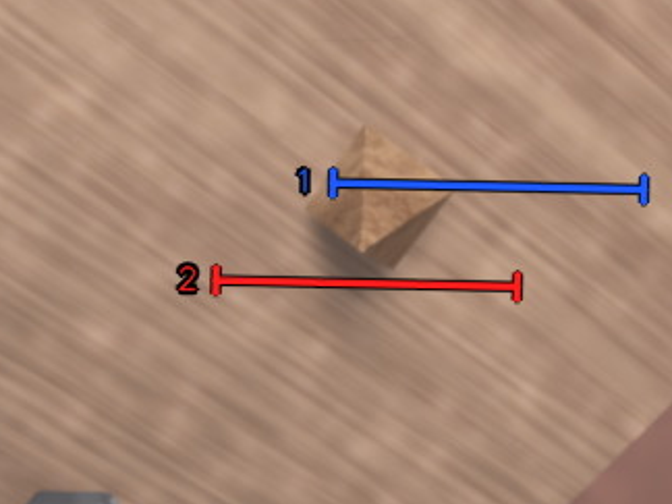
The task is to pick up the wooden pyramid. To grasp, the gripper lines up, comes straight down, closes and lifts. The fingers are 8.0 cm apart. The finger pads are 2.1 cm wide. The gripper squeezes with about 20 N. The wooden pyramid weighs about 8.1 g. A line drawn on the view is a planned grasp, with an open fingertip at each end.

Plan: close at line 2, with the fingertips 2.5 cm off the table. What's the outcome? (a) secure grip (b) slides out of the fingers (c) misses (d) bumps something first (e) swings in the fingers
b
